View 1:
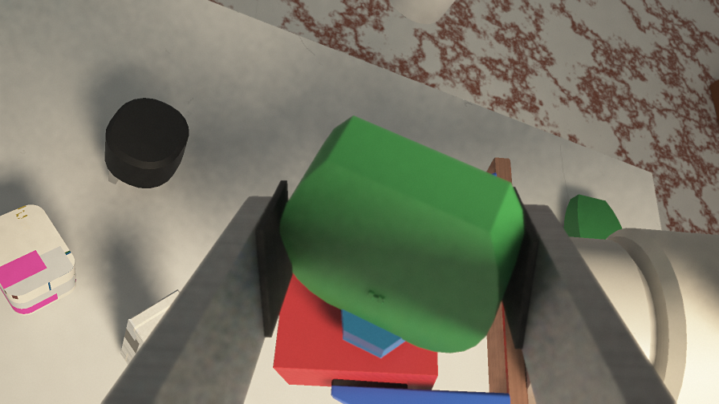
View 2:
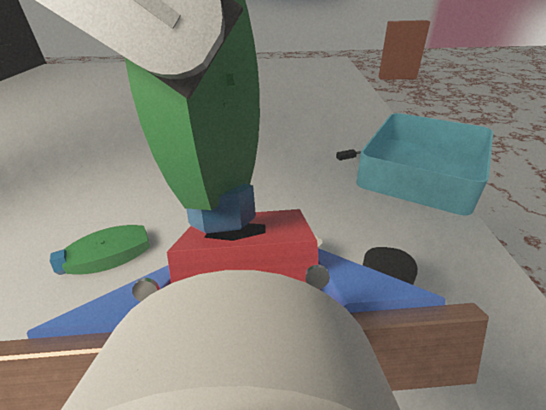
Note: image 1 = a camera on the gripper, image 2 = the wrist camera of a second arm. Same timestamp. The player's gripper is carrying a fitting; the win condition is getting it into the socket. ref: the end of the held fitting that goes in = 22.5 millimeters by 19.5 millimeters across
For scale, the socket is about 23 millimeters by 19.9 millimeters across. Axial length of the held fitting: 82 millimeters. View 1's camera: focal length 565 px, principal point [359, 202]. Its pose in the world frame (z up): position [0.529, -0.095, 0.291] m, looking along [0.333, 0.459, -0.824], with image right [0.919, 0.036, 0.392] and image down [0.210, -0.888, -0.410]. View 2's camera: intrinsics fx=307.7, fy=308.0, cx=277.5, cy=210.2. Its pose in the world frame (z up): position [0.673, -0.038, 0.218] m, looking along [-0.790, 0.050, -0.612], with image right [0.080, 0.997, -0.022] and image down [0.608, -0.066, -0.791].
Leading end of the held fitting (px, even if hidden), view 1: [376, 317]
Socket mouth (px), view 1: [377, 306]
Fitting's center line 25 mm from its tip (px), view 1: [384, 290]
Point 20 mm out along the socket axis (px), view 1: [376, 284]
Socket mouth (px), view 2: [236, 230]
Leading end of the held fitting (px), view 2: [223, 221]
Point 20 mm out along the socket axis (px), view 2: [230, 171]
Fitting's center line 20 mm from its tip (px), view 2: [215, 162]
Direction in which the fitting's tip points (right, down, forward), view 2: [0.06, 0.95, 0.30]
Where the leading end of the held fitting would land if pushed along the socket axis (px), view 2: [224, 231]
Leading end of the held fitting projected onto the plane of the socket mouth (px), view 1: [376, 321]
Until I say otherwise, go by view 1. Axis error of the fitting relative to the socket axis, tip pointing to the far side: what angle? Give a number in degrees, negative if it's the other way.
1
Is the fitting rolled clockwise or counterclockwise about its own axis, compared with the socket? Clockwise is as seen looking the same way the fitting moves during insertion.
Clockwise
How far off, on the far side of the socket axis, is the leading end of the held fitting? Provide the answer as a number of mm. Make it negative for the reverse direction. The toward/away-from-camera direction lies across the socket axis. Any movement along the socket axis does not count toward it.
-4.1
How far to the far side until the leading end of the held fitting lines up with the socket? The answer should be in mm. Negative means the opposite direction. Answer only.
4.1
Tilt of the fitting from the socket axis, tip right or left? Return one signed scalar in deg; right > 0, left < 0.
-5
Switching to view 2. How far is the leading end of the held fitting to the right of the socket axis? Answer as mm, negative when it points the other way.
-4.1
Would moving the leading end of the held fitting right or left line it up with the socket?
Right
